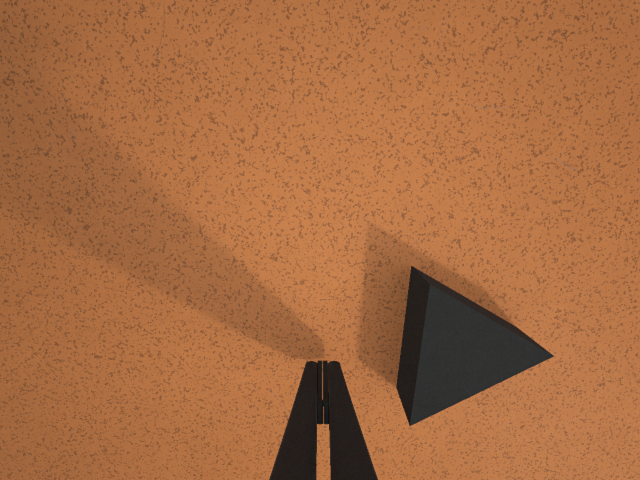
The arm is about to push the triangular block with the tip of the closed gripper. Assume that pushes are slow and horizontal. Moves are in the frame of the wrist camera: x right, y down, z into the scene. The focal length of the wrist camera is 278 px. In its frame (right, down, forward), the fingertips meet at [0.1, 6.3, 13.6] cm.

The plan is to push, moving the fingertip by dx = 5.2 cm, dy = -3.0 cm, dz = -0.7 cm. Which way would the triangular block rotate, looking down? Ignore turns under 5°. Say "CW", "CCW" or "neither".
CW
